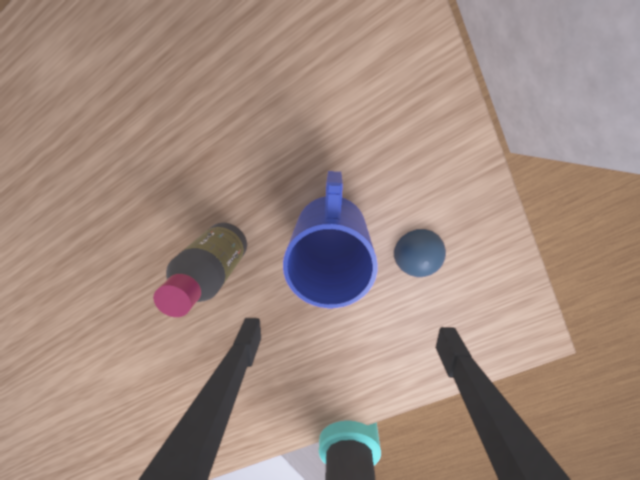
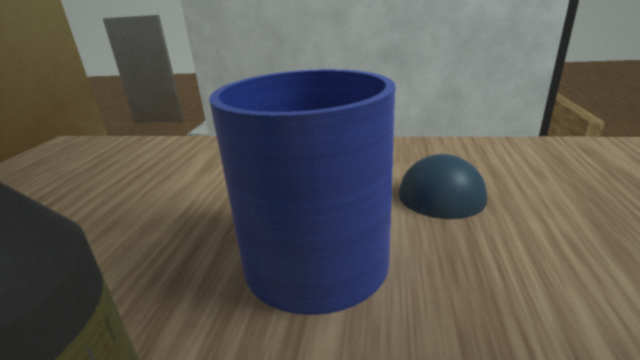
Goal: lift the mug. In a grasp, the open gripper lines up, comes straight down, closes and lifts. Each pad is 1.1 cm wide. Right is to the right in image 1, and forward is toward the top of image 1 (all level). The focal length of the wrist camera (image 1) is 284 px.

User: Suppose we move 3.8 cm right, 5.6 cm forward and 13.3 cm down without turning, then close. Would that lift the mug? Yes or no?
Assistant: No

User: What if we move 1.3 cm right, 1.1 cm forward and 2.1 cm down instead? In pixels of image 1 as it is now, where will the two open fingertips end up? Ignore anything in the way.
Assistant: [292, 287] and [452, 294]

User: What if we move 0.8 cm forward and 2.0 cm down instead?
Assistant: [268, 292] and [427, 299]

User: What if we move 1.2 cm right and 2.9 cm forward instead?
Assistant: [282, 279] and [474, 287]

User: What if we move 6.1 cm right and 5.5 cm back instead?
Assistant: [375, 411] and [533, 420]

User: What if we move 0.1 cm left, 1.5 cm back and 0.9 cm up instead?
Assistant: [257, 364] and [435, 374]

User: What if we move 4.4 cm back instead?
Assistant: [267, 392] and [424, 401]

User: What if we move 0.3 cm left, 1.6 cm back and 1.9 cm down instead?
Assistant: [266, 328] and [416, 336]

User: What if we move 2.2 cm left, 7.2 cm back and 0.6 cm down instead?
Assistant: [237, 414] and [377, 423]
